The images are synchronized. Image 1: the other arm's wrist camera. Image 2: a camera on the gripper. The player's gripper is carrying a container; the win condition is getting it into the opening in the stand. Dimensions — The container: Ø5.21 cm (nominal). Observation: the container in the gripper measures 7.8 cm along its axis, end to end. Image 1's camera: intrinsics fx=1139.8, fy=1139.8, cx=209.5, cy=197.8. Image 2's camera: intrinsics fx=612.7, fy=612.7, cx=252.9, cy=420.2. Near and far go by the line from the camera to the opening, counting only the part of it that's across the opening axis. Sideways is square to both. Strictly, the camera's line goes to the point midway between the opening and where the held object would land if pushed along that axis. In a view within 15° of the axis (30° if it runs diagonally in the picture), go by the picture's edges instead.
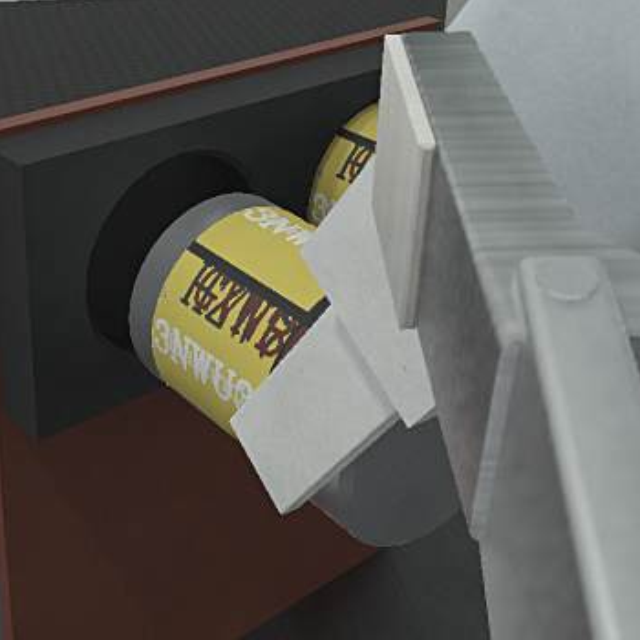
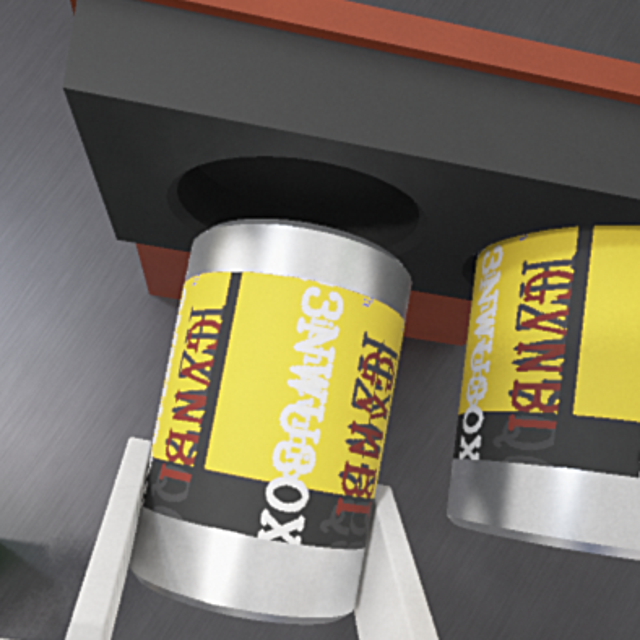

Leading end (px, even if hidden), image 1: (211,286)
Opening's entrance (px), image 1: (182,260)
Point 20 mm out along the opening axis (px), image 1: (233,290)
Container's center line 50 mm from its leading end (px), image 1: (345,376)
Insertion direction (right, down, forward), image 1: [-0.63, -0.33, 0.70]
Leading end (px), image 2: (301,262)
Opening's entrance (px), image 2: (295,221)
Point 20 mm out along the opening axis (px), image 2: (283,306)
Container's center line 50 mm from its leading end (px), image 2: (262,469)
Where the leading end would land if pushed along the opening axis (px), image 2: (305,233)
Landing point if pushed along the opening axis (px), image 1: (193,276)
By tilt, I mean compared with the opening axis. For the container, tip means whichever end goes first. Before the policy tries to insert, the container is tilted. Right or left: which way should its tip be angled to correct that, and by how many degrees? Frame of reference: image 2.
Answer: Left, 3 degrees
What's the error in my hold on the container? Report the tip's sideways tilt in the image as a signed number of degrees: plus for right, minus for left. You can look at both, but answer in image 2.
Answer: 3°
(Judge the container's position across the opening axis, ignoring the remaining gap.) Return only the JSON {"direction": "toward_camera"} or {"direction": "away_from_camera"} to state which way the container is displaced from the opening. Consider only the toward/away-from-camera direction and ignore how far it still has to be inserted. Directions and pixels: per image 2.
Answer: {"direction": "away_from_camera"}
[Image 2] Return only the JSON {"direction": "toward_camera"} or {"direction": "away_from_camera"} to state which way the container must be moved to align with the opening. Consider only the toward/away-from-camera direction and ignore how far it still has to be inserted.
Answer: {"direction": "toward_camera"}
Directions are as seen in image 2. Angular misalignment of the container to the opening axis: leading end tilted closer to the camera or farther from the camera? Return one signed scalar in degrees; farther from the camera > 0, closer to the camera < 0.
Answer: 0
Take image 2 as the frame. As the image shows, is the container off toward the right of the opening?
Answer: Yes
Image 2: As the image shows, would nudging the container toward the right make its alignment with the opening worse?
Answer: Yes
